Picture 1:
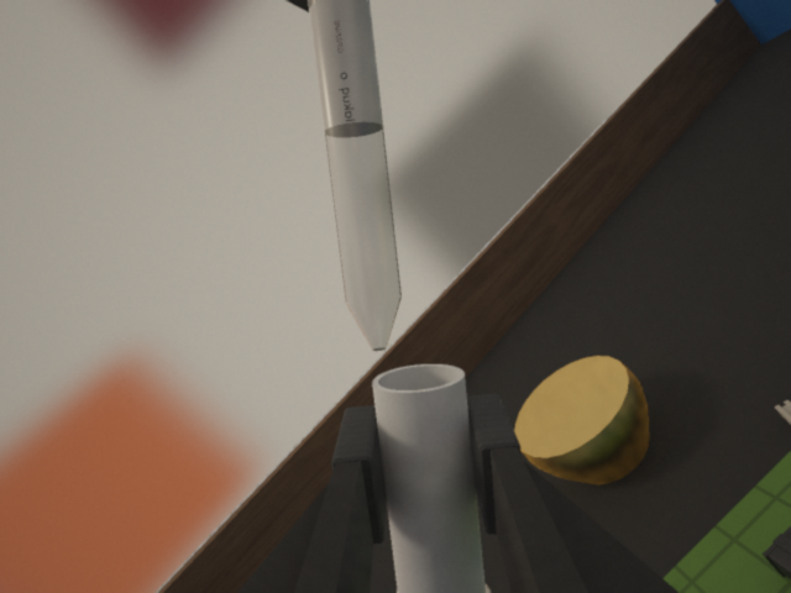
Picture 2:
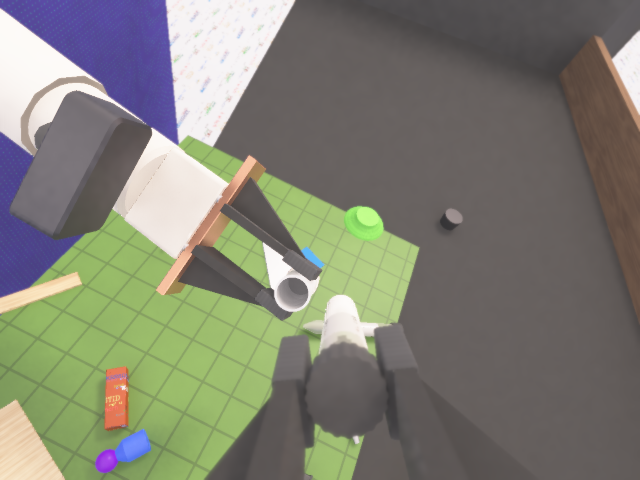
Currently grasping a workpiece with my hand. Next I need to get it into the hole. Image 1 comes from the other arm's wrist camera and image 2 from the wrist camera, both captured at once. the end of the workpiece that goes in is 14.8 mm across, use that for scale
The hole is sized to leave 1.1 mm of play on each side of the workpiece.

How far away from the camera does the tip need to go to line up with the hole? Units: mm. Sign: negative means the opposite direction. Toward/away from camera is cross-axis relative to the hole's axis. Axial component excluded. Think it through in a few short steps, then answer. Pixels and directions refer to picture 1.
Tip at (379, 349), hole at (418, 377)
Gap along the axis ≈ 1.3 mm
Pushed straight in, it lands at (379, 354)
Its miss has a component of 26.9 px farther from the camera
Scale that way ≈ 1.09 px/mm
Offset = 26.9 / 1.09 = 24.7 mm
Answer: -24.7

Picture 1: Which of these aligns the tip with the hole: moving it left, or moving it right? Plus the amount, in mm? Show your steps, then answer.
Tip at (379, 349), hole at (418, 377)
Gap along the axis ≈ 1.3 mm
Pushed straight in, it lands at (379, 354)
Its miss has a component of 35.0 px left
Scale that way ≈ 4.2 px/mm
Offset = 35.0 / 4.2 = 8.3 mm
Answer: Right, 8.3 mm
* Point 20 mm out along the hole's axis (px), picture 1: (407, 283)
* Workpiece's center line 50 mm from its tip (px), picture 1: (356, 155)
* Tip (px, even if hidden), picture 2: (340, 305)
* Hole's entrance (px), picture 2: (292, 293)
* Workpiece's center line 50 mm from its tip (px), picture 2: (342, 328)
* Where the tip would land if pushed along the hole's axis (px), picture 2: (340, 304)

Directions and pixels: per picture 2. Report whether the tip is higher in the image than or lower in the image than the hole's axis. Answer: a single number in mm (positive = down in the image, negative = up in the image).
5.8

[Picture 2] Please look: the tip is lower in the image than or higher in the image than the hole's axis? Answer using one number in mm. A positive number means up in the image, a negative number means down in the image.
-5.8
